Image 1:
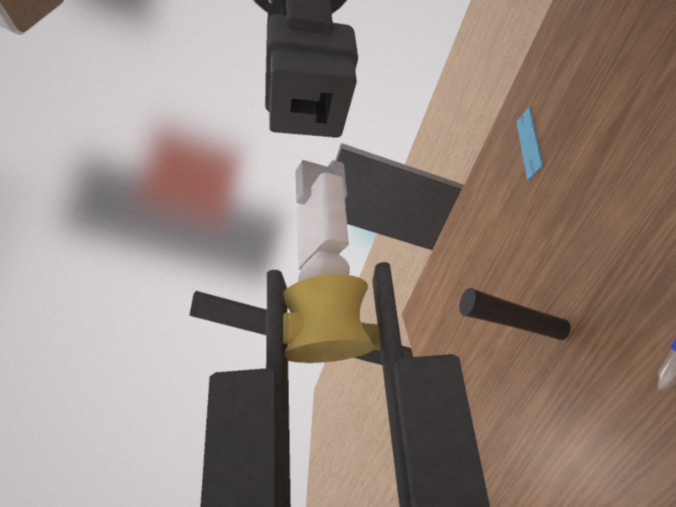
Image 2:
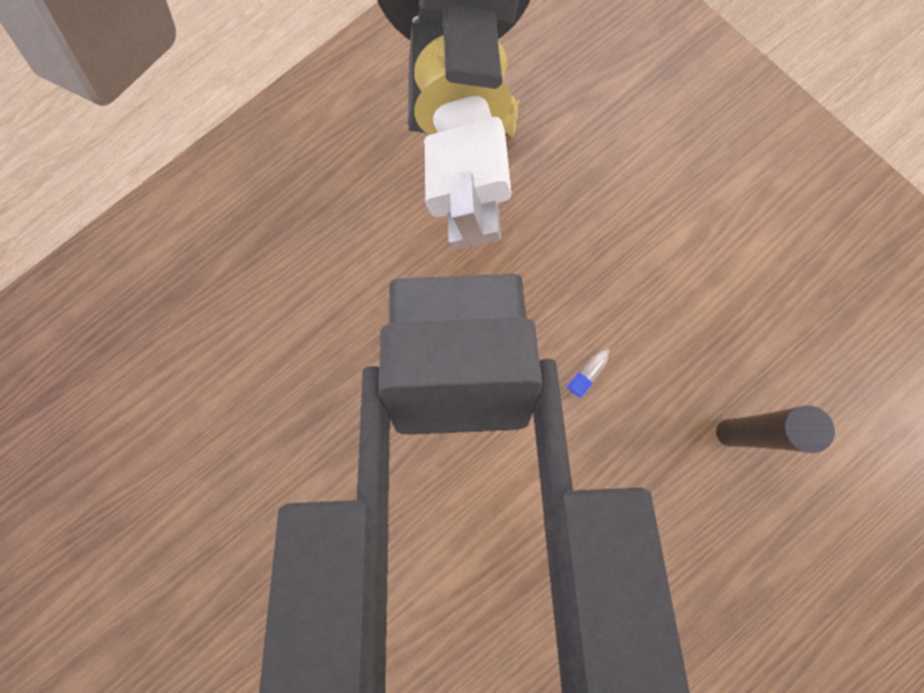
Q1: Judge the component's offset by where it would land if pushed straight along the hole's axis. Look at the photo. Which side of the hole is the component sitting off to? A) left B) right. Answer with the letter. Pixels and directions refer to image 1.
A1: B
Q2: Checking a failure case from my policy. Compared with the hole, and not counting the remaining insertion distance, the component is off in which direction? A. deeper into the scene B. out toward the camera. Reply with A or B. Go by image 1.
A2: A
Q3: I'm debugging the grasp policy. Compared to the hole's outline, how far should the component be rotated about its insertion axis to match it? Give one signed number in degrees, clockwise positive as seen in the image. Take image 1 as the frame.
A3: -16°
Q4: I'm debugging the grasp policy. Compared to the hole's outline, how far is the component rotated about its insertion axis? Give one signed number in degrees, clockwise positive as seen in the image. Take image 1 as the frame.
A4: 16°
